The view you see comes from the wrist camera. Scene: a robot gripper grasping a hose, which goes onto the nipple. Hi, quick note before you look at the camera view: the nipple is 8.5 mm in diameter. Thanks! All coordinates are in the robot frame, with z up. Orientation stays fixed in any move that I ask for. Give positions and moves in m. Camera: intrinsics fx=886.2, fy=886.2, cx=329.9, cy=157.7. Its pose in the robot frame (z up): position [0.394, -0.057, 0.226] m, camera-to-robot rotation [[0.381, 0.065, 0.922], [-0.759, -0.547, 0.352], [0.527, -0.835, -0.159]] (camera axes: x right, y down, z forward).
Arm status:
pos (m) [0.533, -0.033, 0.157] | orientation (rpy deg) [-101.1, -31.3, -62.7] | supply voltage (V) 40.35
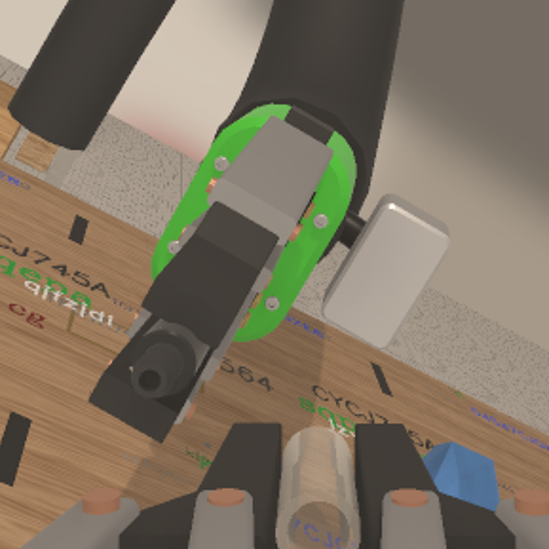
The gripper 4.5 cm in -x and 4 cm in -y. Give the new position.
[0.488, -0.073, 0.157]
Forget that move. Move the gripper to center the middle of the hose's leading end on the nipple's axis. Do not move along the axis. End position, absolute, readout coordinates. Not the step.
[0.520, -0.003, 0.150]
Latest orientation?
[-101.1, -31.3, -62.7]
